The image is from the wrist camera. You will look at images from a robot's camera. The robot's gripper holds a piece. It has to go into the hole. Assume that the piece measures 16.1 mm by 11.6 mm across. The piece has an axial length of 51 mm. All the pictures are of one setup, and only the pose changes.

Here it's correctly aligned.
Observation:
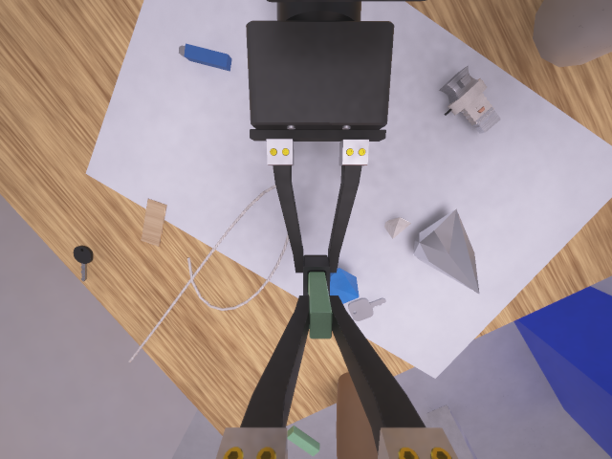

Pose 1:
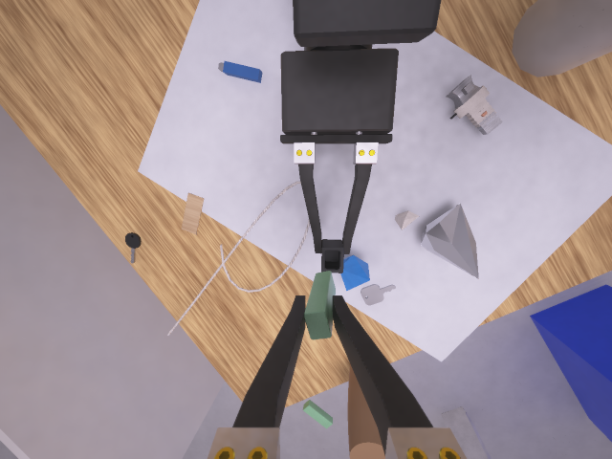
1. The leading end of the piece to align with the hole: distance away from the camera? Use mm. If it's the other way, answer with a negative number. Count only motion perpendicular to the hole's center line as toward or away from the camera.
-0.6
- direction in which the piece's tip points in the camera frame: [0.16, -0.25, 0.96]
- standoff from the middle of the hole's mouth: 39.8 mm

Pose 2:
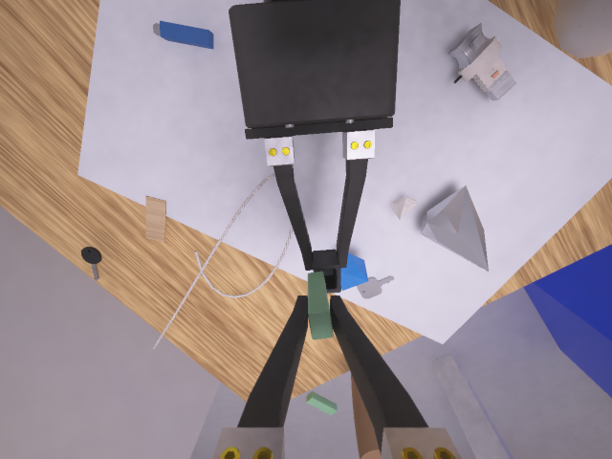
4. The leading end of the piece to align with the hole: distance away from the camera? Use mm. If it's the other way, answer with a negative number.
-0.1
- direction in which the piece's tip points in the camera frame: [0.00, -0.24, 0.97]
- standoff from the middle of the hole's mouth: 1.2 mm

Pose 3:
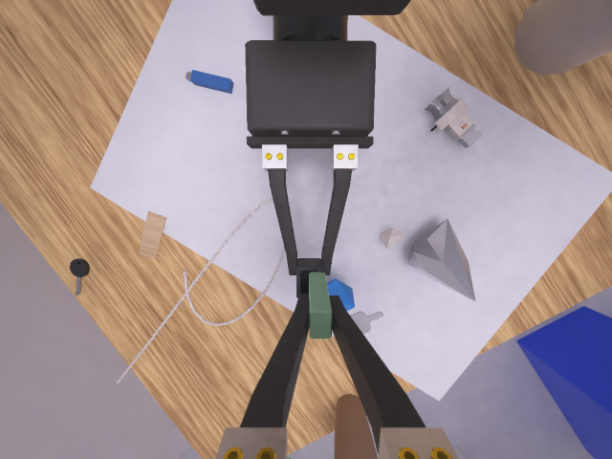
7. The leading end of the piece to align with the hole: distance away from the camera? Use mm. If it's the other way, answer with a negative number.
0.0
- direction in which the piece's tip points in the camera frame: [0.01, -0.23, 0.97]
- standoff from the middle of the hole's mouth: 1.0 mm

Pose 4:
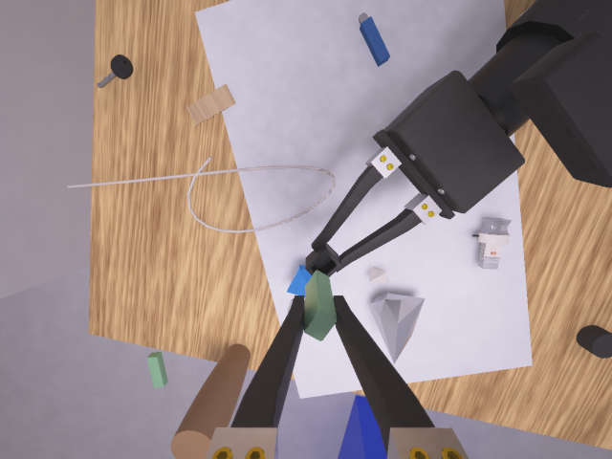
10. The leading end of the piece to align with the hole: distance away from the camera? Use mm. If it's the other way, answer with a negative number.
-1.4
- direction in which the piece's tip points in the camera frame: [0.01, -0.24, 0.97]
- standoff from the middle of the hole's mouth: 21.9 mm

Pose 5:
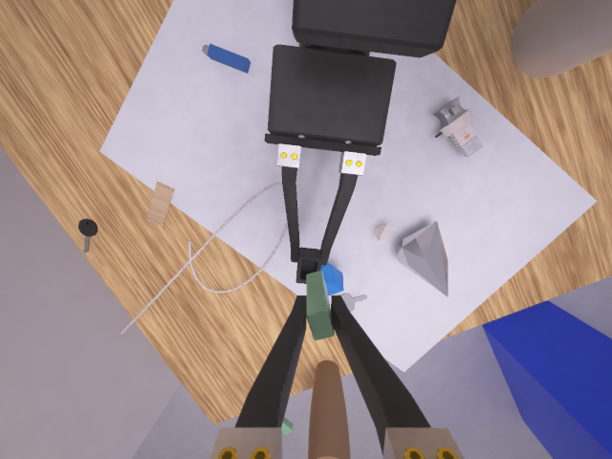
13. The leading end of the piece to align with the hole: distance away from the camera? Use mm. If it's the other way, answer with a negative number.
3.4
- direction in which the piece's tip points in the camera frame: [0.00, -0.24, 0.97]
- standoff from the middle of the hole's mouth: 27.8 mm

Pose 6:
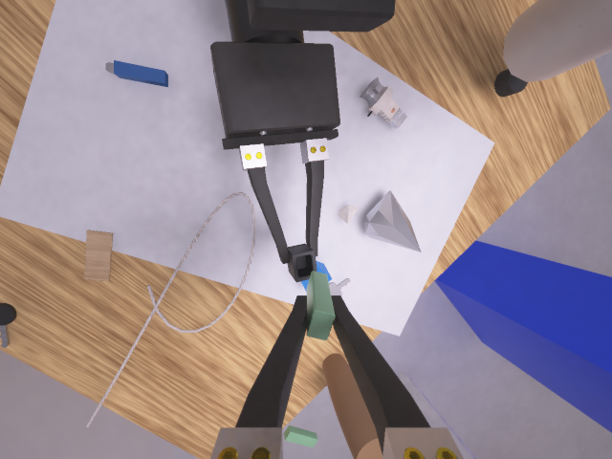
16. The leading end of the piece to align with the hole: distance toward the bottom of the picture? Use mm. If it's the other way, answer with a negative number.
-3.6
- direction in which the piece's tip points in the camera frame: [0.00, -0.24, 0.97]
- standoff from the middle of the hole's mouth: 25.3 mm
